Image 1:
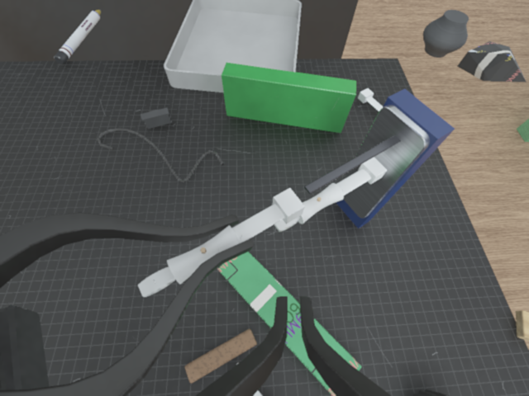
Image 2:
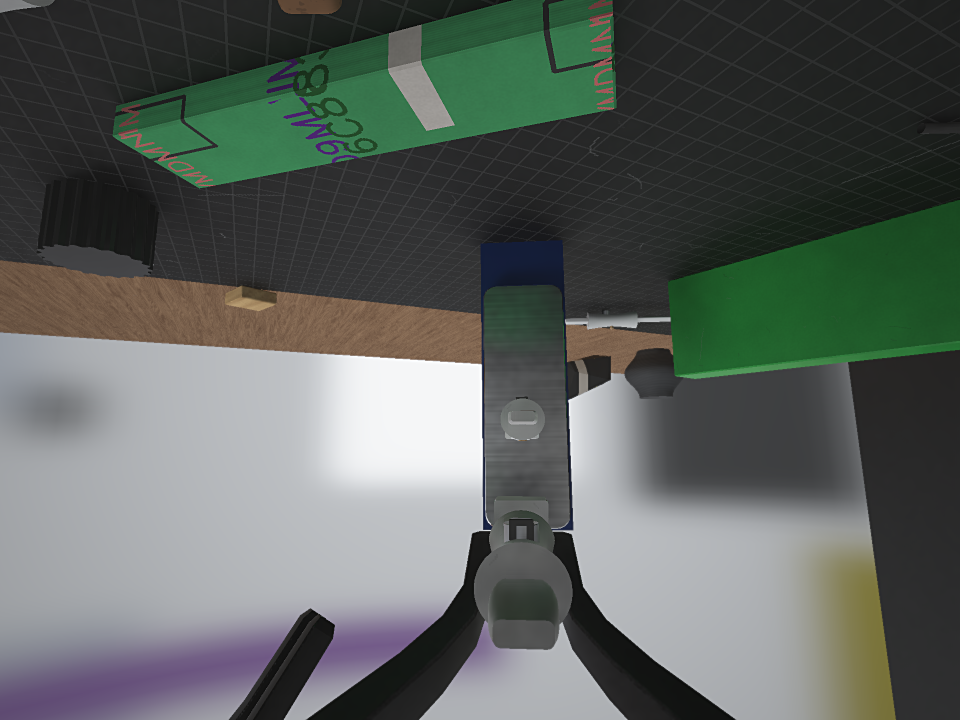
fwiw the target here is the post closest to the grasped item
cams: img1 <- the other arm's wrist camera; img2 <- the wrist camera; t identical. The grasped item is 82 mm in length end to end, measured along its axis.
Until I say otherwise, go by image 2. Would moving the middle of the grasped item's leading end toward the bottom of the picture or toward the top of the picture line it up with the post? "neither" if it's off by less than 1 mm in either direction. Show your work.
Leading end at x=521, y=514, post at x=524, y=524
Gap along the axis ≈ 7.0 mm
Pushed straight on, it lands at x=521, y=511
Its miss has a component of 13.1 px toward the top of the picture
Scale that way ≈ 3.87 px/mm
Offset = 13.1 / 3.87 = 3.4 mm
So: Down
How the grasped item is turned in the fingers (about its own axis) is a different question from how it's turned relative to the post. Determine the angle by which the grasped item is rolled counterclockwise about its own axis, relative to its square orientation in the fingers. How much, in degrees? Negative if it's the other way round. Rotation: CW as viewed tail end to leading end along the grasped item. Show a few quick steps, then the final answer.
Across its leading end, its midline runs from x=496, y=514 to x=546, y=515
Square in the fingers, that would run from x=496, y=514 to x=546, y=515
So it's rolled about 0°
So: 0
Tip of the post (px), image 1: x=307, y=190
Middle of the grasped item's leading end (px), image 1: x=296, y=201
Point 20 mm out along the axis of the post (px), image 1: x=274, y=208
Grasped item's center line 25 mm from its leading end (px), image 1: x=254, y=225
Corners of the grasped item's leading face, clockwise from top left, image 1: x=290, y=187, x=305, y=206, x=302, y=214, x=288, y=196
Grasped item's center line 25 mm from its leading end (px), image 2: x=521, y=531
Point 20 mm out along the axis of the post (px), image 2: x=525, y=538
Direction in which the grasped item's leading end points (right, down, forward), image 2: [0.09, 0.17, 0.98]
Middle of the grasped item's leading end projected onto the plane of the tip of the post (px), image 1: x=307, y=194
